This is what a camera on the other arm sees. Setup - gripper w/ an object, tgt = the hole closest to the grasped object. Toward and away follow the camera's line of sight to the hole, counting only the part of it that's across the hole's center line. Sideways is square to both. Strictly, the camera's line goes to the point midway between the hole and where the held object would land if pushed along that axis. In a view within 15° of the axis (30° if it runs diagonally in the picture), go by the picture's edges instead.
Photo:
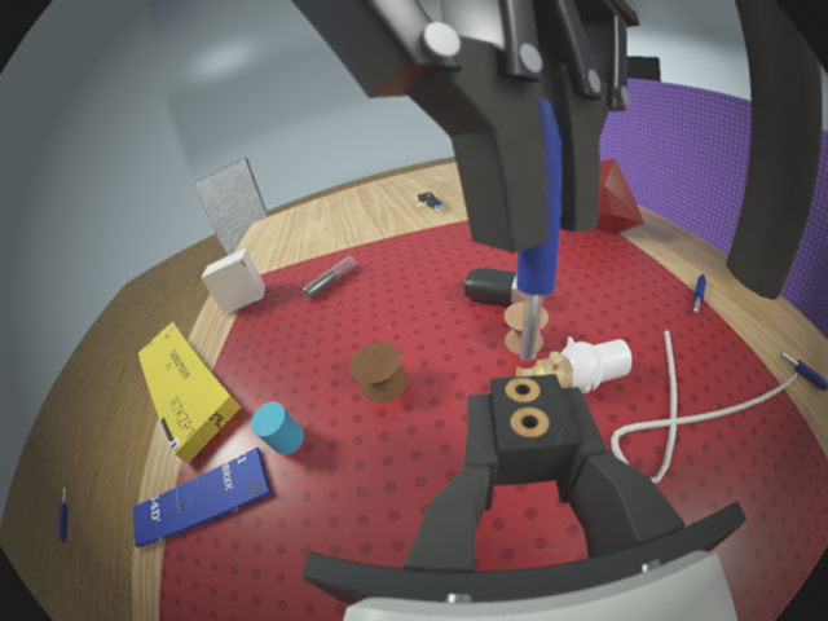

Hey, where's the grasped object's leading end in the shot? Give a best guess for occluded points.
(527, 357)
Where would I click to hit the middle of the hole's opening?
(522, 389)
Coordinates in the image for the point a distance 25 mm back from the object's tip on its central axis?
(537, 255)
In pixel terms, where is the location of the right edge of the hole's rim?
(530, 390)
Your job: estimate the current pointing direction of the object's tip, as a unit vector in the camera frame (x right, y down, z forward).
[0.09, 0.88, 0.46]
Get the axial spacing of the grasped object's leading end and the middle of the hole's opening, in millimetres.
10 mm
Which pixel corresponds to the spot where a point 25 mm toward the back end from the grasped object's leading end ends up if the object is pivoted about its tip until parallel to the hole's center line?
(534, 255)
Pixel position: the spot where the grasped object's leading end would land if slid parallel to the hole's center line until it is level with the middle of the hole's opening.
(522, 389)
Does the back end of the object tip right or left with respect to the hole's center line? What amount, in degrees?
Right, 1.7°
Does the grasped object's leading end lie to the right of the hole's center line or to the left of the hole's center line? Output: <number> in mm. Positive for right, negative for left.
0
